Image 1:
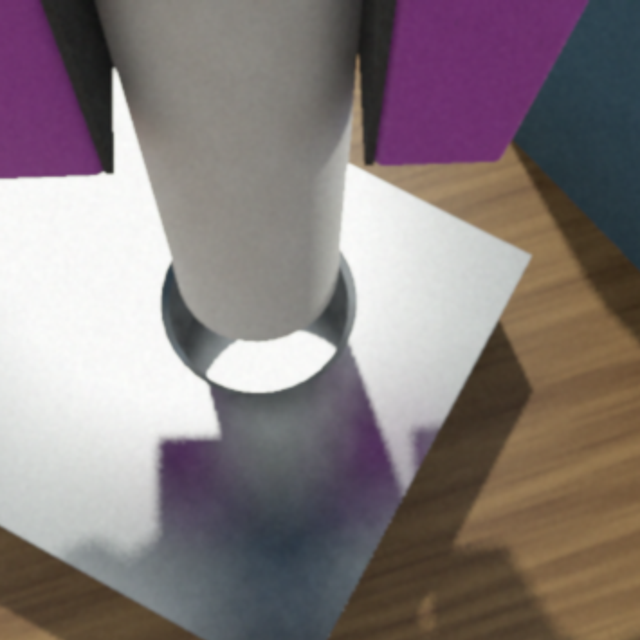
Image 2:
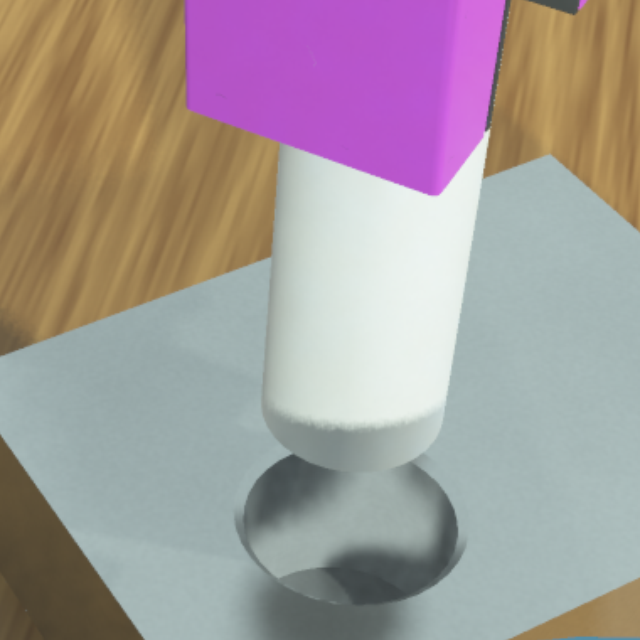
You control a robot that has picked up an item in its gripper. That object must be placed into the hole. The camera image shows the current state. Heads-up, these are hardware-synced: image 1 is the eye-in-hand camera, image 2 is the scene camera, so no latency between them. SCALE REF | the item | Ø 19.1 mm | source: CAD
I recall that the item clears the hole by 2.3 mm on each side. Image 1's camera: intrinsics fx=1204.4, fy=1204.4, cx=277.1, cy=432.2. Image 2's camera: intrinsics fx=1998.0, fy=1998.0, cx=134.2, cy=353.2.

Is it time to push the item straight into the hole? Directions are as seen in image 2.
Yes. It's lined up and straight, so guide it straight in.
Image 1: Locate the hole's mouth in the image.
(258, 301)
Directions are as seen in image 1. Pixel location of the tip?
(257, 264)
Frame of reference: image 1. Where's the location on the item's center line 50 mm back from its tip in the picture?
(234, 34)
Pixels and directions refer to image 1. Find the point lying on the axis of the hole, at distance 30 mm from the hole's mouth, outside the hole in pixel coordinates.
(247, 211)
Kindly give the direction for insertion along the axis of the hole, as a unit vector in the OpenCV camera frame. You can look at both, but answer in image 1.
[0.02, 0.21, 0.98]
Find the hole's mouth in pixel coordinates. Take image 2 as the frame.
(351, 514)
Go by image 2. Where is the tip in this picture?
(351, 405)
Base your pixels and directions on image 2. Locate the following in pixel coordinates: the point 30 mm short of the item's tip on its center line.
(377, 182)
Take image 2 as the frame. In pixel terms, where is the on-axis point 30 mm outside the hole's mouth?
(374, 313)
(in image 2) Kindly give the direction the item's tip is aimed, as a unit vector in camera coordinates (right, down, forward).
[-0.01, 0.72, 0.69]
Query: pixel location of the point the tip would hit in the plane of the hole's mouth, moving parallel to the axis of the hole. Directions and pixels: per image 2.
(339, 513)
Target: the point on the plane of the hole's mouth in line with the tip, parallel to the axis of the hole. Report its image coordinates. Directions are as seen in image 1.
(262, 309)
